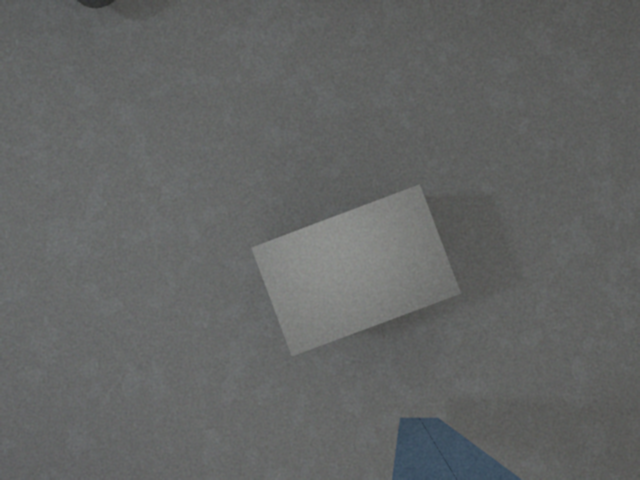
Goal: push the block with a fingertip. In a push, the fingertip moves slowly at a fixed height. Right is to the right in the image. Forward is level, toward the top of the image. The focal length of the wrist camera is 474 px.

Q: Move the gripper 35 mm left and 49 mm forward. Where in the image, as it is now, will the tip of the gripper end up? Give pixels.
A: (305, 278)

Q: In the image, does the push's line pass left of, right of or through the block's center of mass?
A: Left of it

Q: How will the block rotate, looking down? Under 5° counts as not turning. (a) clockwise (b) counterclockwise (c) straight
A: a

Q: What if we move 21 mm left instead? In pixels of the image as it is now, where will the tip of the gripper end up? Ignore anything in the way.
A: (351, 436)
